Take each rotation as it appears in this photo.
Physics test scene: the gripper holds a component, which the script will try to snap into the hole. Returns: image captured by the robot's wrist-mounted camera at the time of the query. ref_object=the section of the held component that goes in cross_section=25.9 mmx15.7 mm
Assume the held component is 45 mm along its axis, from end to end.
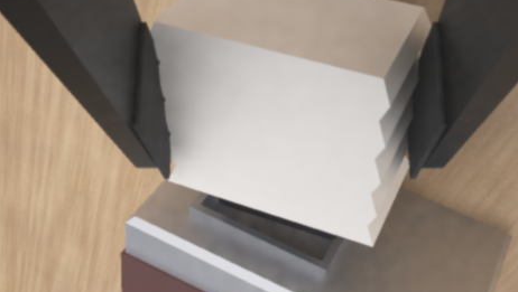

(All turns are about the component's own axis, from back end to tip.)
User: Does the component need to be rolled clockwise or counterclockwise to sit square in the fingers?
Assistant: counterclockwise
